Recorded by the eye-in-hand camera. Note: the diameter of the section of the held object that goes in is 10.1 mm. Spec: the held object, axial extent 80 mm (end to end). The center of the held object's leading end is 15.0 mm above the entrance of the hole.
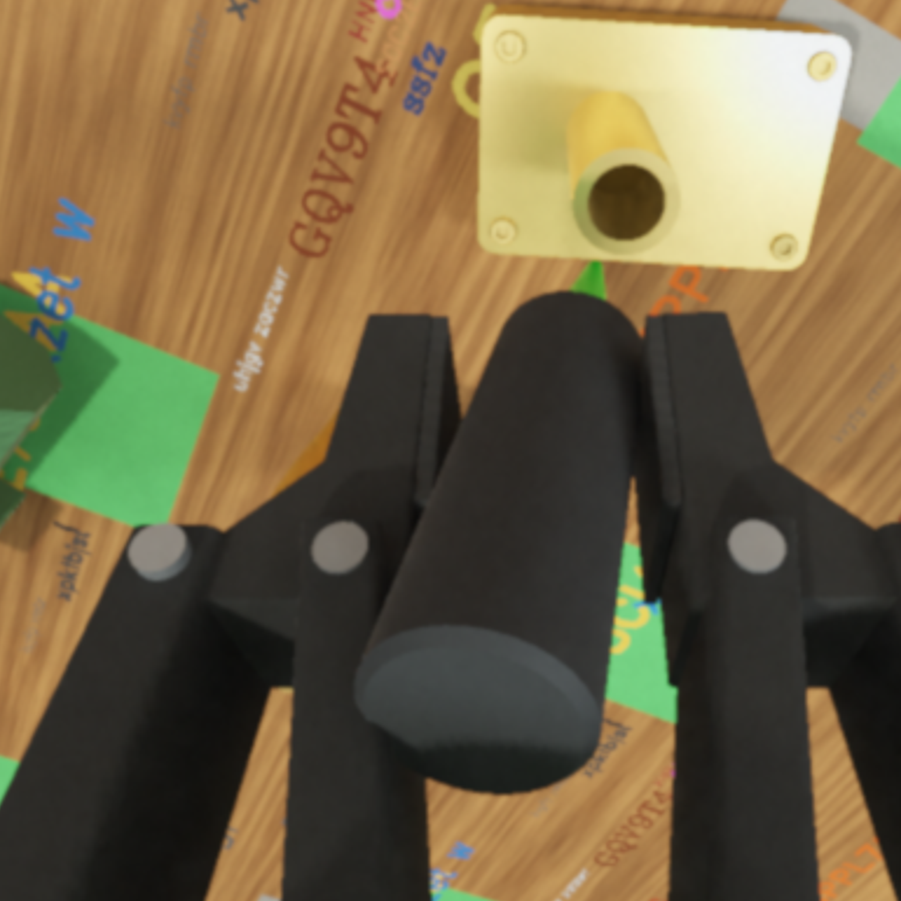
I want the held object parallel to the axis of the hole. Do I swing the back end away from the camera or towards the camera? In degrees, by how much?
towards, 1°

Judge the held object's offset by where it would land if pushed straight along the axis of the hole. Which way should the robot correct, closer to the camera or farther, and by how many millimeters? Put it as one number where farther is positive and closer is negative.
-3 mm

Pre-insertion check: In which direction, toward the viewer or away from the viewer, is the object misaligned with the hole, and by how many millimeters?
Away from the viewer, 3 mm

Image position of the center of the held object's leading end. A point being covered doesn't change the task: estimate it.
[595, 266]

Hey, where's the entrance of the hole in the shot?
[626, 203]

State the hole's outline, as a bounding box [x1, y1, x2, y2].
[587, 163, 666, 241]

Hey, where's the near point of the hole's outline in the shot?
[619, 164]

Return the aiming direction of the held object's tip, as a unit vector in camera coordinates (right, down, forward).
[0.16, -0.56, 0.81]
